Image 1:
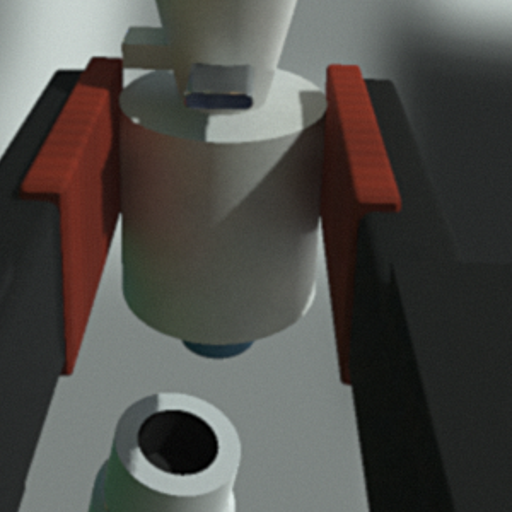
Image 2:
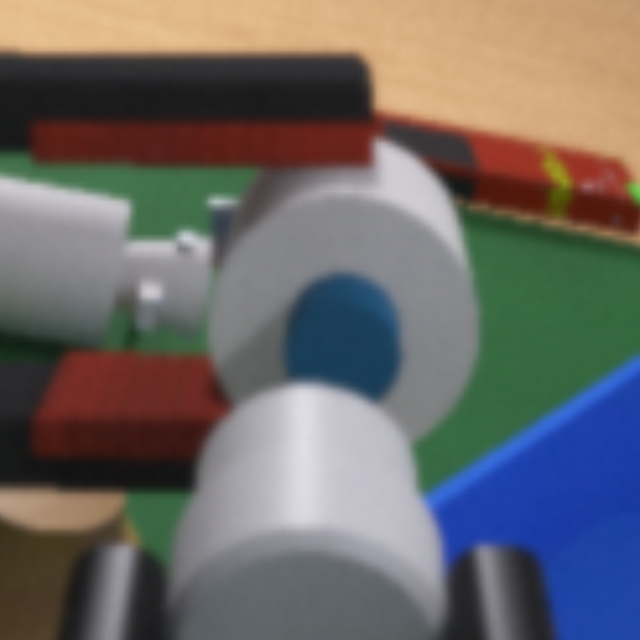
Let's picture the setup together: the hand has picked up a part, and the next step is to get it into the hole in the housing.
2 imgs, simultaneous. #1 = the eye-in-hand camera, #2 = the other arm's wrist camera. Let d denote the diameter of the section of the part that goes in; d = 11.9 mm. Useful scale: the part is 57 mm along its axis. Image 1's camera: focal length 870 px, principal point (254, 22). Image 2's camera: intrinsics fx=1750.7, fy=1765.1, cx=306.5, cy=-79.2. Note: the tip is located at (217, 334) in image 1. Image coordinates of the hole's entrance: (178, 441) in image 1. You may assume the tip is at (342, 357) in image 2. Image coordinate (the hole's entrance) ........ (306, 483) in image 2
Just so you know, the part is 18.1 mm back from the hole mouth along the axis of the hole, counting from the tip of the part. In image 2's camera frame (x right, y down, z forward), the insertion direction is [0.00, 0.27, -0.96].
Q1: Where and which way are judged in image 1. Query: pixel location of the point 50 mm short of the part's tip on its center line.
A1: (225, 20)
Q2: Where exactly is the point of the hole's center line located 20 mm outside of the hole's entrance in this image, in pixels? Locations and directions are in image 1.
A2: (204, 336)
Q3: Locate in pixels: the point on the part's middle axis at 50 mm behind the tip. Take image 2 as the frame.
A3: (345, 226)
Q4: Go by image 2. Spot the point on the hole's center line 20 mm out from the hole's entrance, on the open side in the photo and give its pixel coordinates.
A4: (306, 368)
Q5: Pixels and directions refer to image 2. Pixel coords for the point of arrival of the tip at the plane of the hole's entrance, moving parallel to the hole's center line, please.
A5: (346, 461)
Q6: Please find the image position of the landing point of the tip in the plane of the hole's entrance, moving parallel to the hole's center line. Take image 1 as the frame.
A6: (194, 426)
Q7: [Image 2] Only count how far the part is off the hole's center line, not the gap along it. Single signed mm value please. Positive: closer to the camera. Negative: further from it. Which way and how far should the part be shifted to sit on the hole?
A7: -2.2
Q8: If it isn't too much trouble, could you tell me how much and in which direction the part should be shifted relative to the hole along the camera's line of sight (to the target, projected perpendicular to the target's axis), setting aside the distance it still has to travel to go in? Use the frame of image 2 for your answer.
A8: 2.2 mm away from the camera
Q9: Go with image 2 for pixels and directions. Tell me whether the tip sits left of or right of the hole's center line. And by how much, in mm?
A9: right, 3.6 mm
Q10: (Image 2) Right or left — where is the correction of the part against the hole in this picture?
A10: Left
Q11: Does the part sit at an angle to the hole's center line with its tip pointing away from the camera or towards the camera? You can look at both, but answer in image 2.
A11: towards
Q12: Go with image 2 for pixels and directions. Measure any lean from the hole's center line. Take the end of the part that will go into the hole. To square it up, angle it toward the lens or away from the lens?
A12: Away from the lens
